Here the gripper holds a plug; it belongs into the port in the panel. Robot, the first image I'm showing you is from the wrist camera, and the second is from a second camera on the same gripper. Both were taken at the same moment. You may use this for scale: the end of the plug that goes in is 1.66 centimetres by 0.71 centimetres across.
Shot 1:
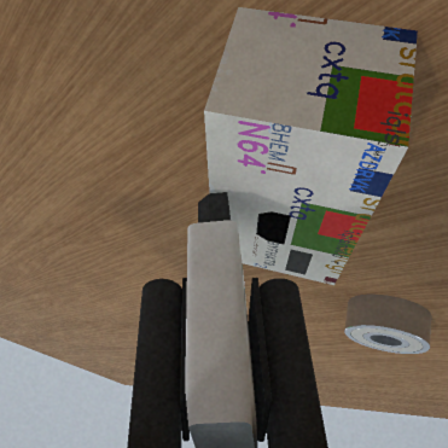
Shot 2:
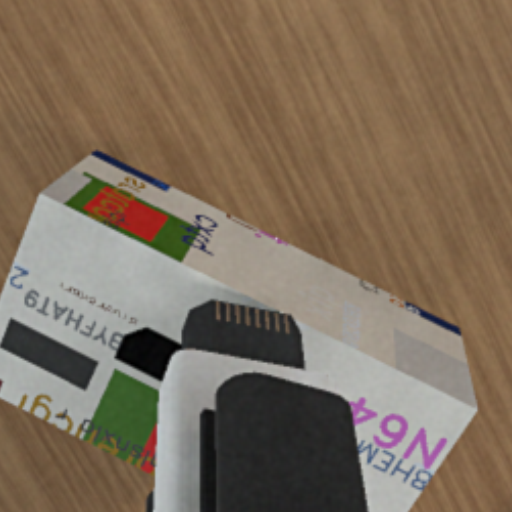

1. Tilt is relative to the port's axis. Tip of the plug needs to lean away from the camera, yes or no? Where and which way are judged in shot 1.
No
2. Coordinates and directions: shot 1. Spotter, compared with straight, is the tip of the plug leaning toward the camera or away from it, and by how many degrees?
Away from the camera, 20°
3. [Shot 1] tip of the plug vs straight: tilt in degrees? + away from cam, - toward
+20°
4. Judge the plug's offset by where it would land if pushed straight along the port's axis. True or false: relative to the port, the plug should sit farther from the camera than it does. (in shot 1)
True
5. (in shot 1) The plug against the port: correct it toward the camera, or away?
away
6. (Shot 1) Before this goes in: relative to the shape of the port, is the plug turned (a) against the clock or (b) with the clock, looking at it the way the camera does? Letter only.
a
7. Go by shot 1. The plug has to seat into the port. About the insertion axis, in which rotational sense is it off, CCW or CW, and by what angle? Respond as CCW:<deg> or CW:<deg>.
CCW:7
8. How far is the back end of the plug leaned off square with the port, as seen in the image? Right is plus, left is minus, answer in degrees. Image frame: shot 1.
14°
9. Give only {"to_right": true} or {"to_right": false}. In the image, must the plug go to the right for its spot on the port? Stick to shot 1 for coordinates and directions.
{"to_right": true}
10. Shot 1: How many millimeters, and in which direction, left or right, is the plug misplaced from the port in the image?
14 mm, left
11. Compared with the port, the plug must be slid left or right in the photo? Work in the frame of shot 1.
Right
